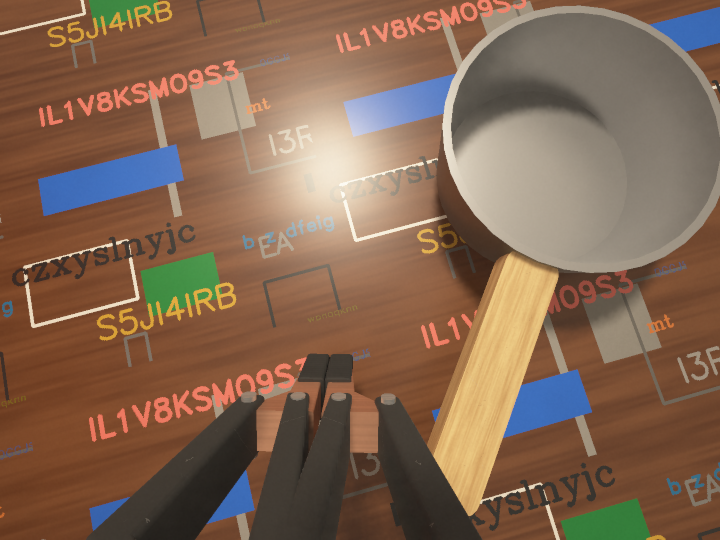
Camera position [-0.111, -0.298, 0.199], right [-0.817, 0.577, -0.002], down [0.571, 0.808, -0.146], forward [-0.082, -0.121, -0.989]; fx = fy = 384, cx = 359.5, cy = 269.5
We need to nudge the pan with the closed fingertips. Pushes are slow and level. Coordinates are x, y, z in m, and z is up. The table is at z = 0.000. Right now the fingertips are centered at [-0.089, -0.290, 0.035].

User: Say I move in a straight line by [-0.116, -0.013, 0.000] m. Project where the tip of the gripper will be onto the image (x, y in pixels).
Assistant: [527, 191]

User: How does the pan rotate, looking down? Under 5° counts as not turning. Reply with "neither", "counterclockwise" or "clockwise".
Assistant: neither

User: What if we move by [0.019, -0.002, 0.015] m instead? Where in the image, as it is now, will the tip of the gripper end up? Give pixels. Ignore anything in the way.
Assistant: [281, 401]

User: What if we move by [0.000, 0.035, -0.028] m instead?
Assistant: [376, 427]

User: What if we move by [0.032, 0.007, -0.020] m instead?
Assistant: [285, 421]

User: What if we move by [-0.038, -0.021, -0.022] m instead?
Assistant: [372, 284]

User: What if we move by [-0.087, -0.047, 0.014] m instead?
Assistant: [435, 155]

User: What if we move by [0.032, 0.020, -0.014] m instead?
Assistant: [298, 450]

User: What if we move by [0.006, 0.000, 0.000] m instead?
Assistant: [318, 380]
